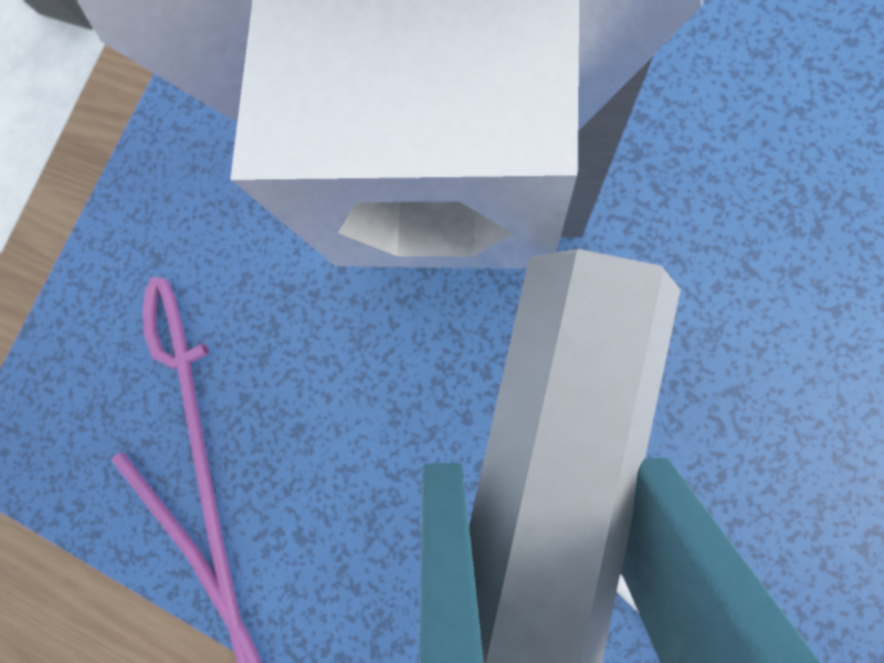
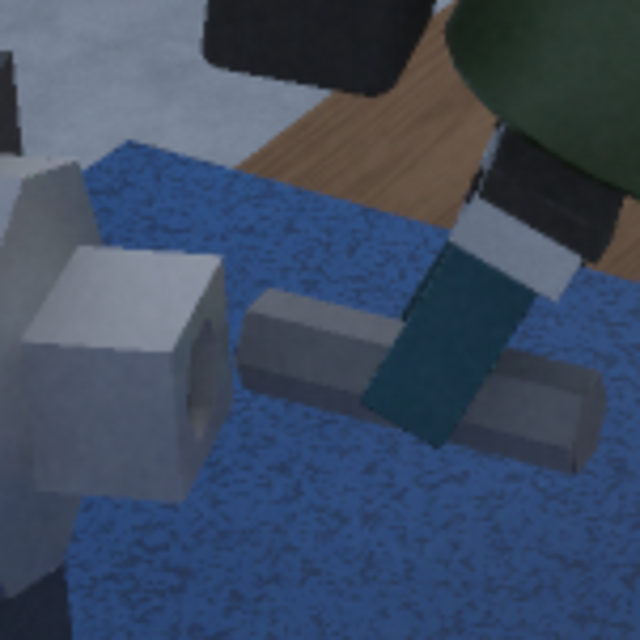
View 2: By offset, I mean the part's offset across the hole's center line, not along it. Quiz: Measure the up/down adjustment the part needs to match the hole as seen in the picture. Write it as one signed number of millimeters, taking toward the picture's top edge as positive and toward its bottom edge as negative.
-8.0 mm
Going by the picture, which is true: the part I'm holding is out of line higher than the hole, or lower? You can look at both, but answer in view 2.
higher
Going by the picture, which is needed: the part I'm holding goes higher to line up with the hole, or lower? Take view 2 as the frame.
lower
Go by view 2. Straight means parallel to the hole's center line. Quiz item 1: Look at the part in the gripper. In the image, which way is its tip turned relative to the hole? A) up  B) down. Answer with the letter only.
A
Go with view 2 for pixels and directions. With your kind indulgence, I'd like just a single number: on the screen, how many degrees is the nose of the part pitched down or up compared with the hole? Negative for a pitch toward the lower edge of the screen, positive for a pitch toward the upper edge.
+9°
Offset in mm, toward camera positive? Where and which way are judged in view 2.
-22.3 mm
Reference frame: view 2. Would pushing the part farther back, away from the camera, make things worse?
Yes
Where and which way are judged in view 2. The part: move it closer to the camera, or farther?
Closer
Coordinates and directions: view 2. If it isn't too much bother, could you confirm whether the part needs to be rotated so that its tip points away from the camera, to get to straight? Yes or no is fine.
No
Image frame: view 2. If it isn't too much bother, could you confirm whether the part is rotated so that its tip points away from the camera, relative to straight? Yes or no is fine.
Yes
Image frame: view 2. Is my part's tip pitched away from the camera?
Yes.
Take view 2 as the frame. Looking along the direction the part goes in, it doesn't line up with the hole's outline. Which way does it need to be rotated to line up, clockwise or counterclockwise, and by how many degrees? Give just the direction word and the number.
counterclockwise 3
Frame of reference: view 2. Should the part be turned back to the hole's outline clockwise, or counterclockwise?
counterclockwise
